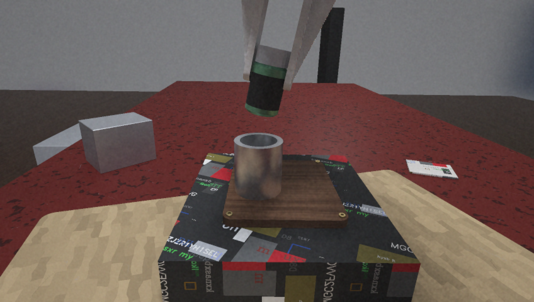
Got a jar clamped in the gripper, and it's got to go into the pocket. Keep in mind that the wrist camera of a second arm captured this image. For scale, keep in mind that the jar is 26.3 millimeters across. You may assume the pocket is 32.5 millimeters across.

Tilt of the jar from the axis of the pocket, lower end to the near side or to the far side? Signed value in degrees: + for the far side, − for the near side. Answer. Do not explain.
0
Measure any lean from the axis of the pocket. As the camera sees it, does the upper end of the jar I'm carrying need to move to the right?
No
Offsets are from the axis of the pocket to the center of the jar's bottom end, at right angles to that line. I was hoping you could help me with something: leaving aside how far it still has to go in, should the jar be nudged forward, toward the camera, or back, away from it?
back
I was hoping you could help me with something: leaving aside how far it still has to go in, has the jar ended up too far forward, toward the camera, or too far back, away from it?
forward
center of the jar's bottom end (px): (260, 112)
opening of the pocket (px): (258, 140)
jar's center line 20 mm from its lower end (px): (266, 87)
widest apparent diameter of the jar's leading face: 28 px
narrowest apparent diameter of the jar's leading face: 6 px
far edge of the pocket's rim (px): (258, 134)
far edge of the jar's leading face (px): (260, 109)
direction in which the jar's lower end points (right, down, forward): [-0.21, 0.92, 0.32]
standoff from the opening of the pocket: 27.7 mm
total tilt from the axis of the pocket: 11°
